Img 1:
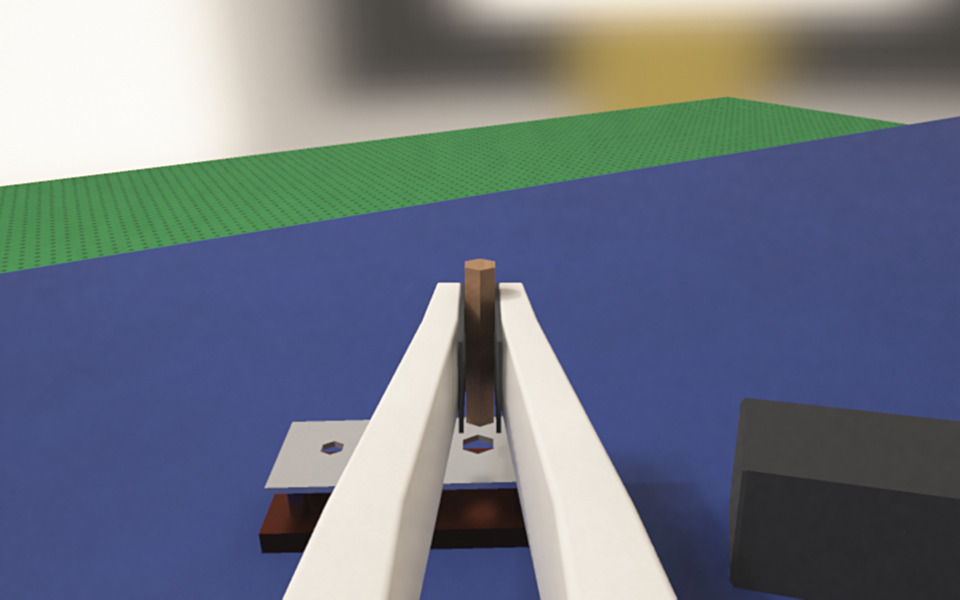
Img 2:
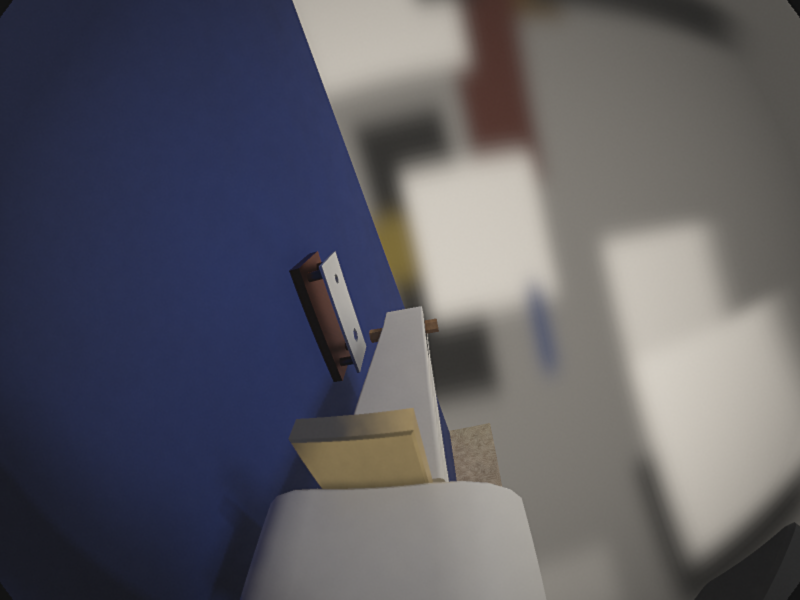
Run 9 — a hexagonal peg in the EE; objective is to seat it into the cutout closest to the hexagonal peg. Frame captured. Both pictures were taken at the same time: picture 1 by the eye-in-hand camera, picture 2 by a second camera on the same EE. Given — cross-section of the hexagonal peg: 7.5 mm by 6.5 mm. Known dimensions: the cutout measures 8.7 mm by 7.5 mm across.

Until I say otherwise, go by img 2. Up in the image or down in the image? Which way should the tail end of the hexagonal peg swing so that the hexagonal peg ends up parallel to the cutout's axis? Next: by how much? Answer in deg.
1° up
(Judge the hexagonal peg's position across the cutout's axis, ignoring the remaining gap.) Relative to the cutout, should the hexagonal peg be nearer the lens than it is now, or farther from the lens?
Farther
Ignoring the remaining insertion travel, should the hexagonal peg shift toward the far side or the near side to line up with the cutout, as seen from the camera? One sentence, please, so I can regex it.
It should shift toward the far side.
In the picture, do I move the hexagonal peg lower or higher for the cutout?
Move it higher in the picture.
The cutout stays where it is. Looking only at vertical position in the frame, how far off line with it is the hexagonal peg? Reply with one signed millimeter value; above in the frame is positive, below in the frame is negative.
-2 mm
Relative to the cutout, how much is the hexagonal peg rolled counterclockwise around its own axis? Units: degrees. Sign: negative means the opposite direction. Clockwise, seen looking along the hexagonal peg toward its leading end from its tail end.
0
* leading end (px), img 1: [479, 418]
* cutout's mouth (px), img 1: [478, 444]
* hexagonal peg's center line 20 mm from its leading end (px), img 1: [479, 340]
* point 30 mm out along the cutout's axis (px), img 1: [473, 331]
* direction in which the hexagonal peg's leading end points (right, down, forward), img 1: [0.00, 0.93, 0.38]
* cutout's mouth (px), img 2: [355, 334]
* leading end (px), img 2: [370, 336]
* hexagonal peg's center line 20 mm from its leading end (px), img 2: [405, 330]
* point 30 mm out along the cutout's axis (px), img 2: [406, 325]
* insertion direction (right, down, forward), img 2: [-0.97, 0.20, 0.12]
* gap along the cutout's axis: 9 mm
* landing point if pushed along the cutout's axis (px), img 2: [355, 339]
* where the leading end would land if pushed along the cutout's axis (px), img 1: [481, 453]
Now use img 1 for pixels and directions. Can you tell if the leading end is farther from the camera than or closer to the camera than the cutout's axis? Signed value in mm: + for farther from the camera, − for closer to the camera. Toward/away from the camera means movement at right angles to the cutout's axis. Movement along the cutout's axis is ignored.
-4
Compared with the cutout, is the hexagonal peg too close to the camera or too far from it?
Too close
